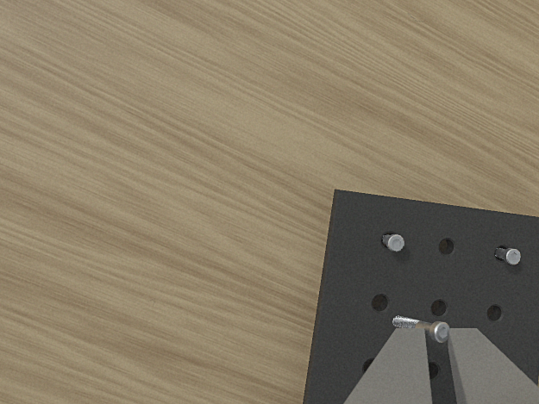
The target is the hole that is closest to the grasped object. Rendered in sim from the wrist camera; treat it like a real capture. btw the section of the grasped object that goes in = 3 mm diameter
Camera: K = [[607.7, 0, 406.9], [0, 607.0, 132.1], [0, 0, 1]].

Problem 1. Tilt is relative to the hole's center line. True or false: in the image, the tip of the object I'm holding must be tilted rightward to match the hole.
True

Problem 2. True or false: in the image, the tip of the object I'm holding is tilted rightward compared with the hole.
False

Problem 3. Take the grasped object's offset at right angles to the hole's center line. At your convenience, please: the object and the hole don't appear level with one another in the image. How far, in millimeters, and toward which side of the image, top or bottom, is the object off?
Toward the bottom, 2.2 mm

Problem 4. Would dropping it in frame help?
No

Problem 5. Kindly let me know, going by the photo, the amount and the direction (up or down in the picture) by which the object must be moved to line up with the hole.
Up, 2.2 mm

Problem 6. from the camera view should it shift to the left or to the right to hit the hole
to the left

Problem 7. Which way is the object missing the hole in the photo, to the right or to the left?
It's missing it to the right.

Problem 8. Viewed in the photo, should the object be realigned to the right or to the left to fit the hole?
Left

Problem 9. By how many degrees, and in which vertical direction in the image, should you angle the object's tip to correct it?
4° up
